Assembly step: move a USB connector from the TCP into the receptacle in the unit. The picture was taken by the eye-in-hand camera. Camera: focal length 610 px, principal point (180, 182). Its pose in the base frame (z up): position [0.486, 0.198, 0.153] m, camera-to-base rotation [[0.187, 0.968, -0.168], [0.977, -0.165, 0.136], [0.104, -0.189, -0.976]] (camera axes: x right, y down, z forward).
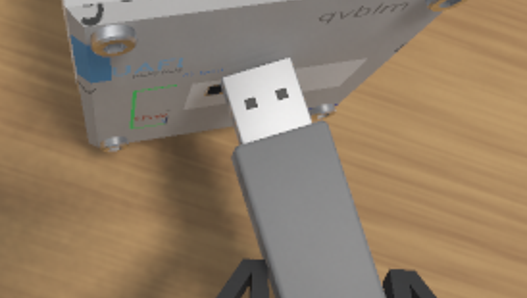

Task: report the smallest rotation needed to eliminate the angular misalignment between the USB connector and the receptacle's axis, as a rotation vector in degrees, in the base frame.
[0, -3, -6]
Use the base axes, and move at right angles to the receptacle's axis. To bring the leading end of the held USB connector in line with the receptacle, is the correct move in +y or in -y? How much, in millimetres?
0 mm
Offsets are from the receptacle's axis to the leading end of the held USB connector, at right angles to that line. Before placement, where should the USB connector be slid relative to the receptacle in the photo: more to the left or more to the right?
It should be slid more to the left.
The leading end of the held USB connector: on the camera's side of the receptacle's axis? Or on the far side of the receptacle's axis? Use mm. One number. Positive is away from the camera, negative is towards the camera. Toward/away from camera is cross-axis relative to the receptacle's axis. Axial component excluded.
-10
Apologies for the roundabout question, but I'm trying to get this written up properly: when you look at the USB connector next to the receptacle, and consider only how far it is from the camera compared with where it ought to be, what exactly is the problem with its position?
It's too close to the camera
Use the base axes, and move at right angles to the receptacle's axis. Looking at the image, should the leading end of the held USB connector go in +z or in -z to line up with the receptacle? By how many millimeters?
10 mm -z
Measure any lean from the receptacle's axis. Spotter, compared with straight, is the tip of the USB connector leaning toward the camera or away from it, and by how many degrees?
Toward the camera, 4°
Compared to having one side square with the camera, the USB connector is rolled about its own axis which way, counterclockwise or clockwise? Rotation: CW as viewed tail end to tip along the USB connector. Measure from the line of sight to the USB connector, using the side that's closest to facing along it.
clockwise
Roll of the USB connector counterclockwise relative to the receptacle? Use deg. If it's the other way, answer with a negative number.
8
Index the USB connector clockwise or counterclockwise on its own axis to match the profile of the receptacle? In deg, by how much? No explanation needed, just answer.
8° clockwise
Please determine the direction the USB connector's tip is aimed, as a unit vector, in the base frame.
[-0.99, -0.11, 0.04]
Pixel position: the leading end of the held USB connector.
(254, 70)
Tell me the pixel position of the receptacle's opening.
(240, 85)
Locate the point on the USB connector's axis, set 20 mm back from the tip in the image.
(291, 183)
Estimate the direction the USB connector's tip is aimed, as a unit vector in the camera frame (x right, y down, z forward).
[-0.29, -0.95, 0.11]
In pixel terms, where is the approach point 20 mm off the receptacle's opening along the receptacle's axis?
(263, 191)
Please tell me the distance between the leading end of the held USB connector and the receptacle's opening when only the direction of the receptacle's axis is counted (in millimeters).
1
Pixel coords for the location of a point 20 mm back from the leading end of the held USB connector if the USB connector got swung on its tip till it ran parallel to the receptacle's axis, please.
(280, 185)
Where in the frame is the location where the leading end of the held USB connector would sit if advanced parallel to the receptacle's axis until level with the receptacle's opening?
(253, 65)
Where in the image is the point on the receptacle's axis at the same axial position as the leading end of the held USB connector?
(241, 90)
